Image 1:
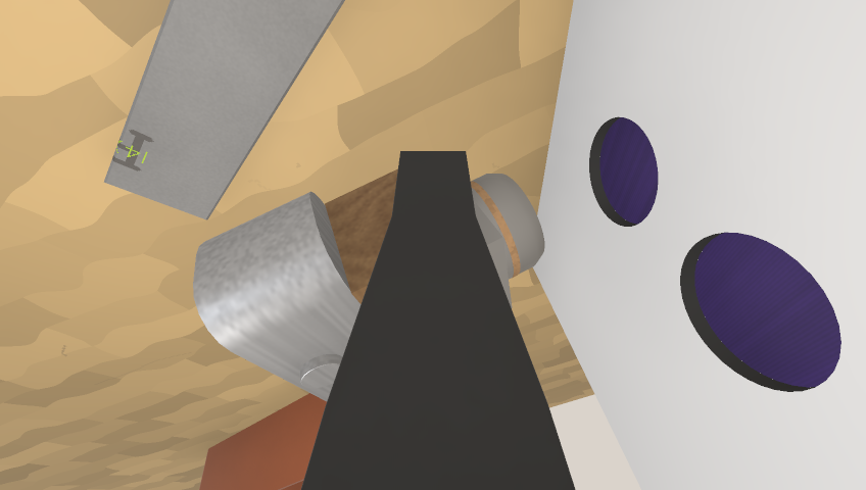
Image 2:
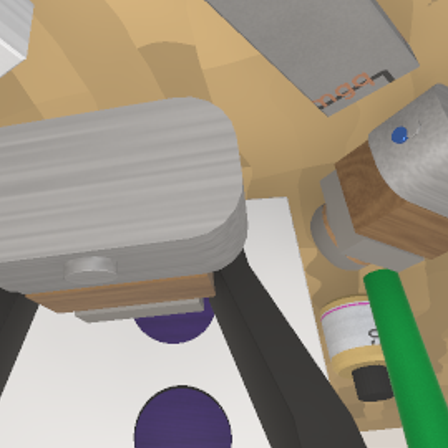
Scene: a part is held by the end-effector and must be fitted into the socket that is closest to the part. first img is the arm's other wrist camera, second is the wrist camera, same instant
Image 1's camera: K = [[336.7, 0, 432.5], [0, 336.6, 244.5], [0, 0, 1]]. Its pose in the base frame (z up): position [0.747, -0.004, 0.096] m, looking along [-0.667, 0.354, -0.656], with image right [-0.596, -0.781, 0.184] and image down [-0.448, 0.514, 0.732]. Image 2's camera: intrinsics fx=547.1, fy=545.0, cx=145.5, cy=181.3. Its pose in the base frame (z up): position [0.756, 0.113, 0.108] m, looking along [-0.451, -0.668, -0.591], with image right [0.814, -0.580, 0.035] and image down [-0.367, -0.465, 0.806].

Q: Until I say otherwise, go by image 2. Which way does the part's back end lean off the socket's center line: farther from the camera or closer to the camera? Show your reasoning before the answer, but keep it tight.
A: Tip at (150, 270)
50 mm back along its center line: (95, 203)
If it were straight, that would be at (129, 150)
The difference has a component of 42.3 px closer to the camera
At about 4.28 px/mm, that's 42.3 / 4.28 = 9.9 mm
Its back end leans asin(9.9 / 50) = 11° that way, so its tip points farther from the camera
=> Closer
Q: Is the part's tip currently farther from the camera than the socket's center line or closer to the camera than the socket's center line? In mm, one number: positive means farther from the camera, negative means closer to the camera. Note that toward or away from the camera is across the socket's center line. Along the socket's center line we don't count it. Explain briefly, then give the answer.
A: Image 2: tip at (150, 270), socket at (173, 302)
Image 1: tip at (517, 215), socket at (618, 173)
Let g be the gap along the axis, d the offset away from image 2's camera, and s the offset to the right in image 2
s ≈ -5.2 mm
In image 2 it looks 8.6 mm out along the axis: 0.4 g + 0.92 d + 0.04 s = 8.6
In image 1 it looks 22.2 mm out along the axis: 0.85 g + 0.41 d - 0.34 s = 22.2
Solving: g = 24.6 mm, d = -1.1 mm
=> -1.1
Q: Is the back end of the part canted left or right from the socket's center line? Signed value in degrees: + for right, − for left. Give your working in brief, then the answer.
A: Tip at (150, 270)
50 mm back along its center line: (95, 203)
If it were straight, that would be at (129, 150)
The difference has a component of 39.5 px left
At about 5.4 px/mm, that's 39.5 / 5.4 = 7.3 mm
Its back end leans asin(7.3 / 50) = 8° that way, so its tip points right
=> -8
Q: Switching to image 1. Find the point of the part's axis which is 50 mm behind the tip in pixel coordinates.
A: (328, 310)
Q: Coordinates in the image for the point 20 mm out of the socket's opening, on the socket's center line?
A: (536, 191)
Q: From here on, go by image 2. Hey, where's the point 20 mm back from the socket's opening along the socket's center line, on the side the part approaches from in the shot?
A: (170, 272)
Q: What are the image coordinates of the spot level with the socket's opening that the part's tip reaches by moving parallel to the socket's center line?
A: (156, 308)
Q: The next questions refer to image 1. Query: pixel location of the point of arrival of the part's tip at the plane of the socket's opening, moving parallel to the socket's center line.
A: (615, 194)
